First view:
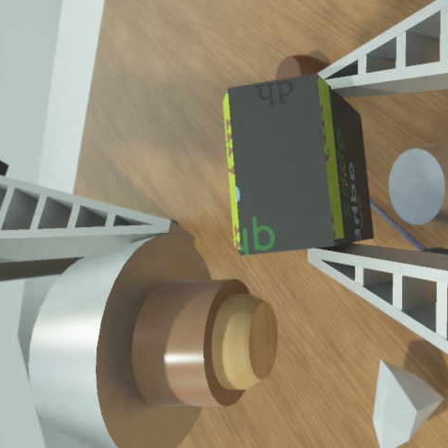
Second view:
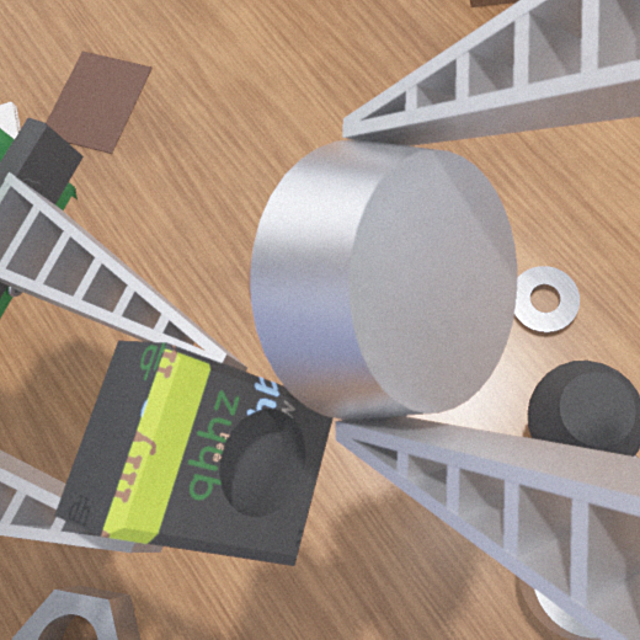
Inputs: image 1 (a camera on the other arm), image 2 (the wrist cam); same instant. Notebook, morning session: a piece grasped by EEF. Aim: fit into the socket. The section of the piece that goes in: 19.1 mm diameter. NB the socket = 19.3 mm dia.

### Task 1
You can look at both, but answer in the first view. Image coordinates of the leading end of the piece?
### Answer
[264, 340]
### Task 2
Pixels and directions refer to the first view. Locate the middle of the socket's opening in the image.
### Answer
[272, 186]
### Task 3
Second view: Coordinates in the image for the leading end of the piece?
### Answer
[282, 277]
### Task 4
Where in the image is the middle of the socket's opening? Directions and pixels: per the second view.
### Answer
[265, 462]
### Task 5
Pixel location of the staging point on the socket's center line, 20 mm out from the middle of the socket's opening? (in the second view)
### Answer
[339, 478]
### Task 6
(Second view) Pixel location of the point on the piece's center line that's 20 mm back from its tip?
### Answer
[356, 279]
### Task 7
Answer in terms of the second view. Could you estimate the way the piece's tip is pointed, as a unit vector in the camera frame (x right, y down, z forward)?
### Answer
[-0.73, -0.01, 0.68]
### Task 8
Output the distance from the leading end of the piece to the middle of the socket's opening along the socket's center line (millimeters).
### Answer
1.4
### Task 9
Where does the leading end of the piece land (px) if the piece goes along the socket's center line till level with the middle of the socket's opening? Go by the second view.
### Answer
[277, 277]
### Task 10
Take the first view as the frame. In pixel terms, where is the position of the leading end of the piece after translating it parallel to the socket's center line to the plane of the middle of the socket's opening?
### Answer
[270, 339]
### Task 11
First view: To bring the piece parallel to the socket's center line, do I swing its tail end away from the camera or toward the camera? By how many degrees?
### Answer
1° toward
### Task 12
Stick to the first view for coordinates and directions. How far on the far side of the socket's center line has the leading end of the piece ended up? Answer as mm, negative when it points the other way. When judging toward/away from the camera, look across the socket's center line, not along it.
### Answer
-7.9
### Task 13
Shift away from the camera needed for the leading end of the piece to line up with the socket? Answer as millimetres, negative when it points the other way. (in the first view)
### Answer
7.9
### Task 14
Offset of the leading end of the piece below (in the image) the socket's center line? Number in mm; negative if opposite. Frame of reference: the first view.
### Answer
32.9
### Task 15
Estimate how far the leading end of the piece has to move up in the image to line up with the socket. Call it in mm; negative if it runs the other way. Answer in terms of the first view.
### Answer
32.9
